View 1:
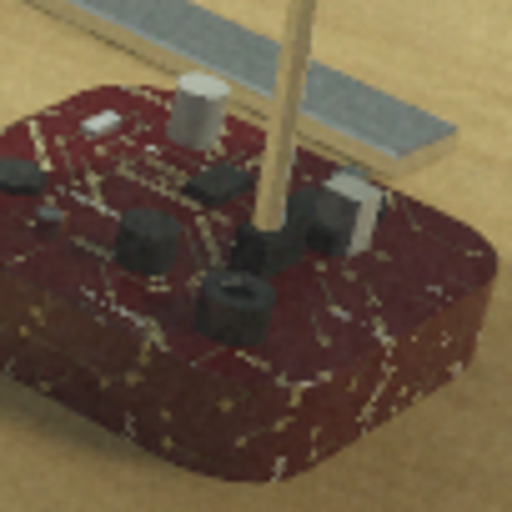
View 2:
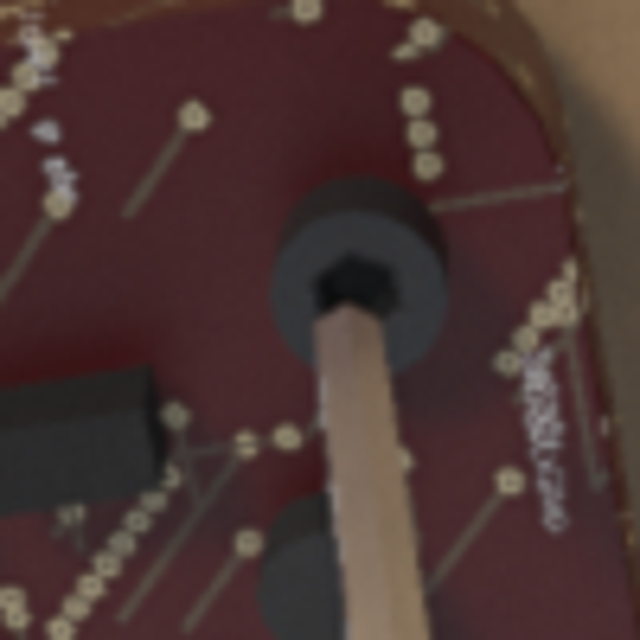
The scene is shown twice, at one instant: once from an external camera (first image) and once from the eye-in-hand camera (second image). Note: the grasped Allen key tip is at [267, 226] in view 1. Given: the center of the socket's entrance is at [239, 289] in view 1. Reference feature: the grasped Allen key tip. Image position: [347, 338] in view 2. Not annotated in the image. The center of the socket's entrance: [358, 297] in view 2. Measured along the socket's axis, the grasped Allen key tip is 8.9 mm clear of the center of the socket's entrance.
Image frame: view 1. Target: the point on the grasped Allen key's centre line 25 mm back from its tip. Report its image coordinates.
[299, 23]
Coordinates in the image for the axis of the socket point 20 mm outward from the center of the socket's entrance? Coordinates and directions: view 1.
[278, 131]
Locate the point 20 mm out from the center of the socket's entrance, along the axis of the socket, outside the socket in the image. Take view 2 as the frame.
[342, 469]
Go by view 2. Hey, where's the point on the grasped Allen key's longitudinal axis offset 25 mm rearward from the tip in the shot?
[381, 588]
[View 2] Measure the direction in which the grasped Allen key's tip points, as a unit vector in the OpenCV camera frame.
[-0.11, -0.57, 0.82]
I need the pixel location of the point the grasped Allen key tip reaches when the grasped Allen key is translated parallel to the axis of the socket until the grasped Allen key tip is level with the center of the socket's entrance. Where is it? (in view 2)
[354, 266]
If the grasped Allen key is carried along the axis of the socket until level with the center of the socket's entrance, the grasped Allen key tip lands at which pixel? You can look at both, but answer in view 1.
[250, 295]
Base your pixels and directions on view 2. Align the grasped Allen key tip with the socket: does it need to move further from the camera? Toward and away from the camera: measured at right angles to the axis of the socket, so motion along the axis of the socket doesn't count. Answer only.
yes
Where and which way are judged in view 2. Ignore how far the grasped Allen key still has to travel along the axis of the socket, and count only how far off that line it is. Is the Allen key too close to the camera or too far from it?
Too close
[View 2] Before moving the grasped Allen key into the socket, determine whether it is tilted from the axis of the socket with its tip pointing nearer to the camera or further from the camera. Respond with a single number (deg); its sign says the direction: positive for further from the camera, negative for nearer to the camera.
-0.7
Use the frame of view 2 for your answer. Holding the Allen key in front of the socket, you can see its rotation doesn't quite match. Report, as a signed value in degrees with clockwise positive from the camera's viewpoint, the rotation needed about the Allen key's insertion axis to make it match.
-9.3 degrees
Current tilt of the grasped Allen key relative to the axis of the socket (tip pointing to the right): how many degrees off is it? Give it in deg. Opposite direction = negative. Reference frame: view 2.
-5.4
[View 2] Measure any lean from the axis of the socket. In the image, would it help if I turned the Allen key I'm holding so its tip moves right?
Yes
